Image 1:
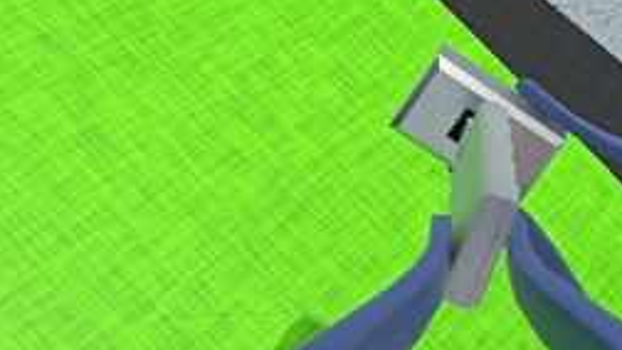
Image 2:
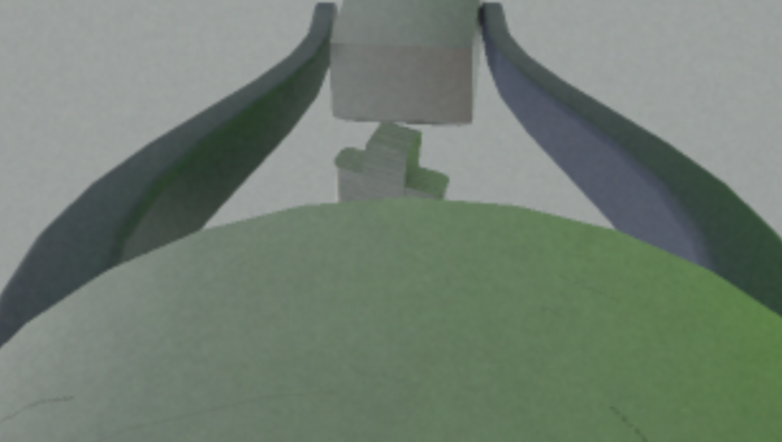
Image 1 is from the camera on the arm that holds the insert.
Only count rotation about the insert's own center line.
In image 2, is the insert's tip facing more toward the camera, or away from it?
Toward
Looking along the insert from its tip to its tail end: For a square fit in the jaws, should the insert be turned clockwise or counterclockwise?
Clockwise
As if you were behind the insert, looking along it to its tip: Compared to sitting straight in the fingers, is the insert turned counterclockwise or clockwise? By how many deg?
22° clockwise
